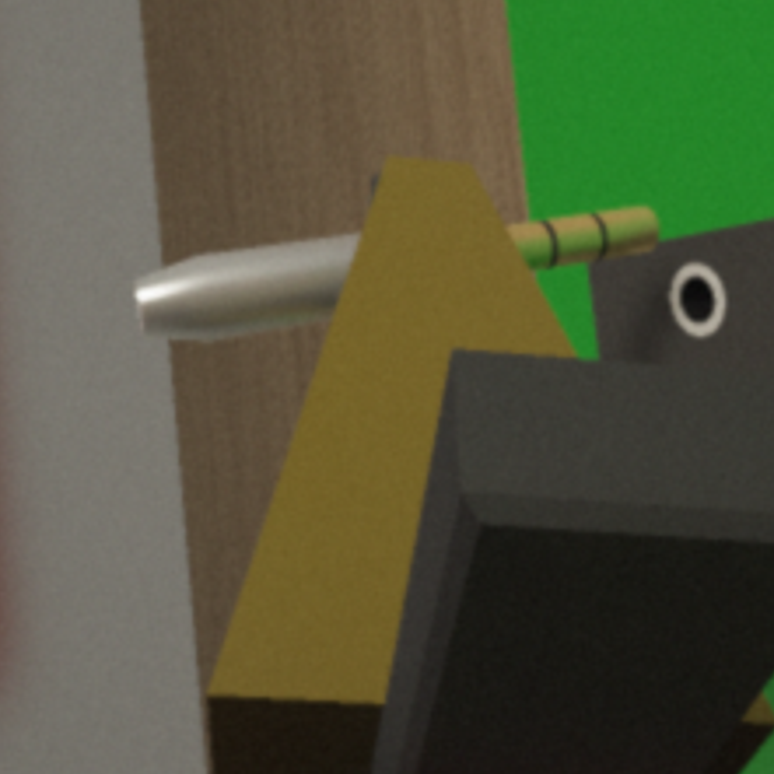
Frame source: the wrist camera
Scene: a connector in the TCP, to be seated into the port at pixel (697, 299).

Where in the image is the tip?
[649, 228]
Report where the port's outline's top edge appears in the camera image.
[694, 275]
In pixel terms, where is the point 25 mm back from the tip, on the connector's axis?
[487, 253]
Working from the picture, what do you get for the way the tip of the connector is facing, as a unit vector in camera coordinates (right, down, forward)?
[0.92, -0.15, 0.35]
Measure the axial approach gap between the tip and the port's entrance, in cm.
0.8
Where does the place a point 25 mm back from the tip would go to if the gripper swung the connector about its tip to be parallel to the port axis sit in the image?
[493, 237]
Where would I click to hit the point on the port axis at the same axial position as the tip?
[654, 304]
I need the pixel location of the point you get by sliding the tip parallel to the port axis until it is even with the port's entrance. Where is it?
[692, 225]
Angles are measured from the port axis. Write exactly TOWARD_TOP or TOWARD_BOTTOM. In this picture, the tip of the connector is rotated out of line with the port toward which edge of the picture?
TOWARD_TOP
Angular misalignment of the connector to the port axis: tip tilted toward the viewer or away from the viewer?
toward
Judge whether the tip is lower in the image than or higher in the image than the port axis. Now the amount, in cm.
1.0 cm higher
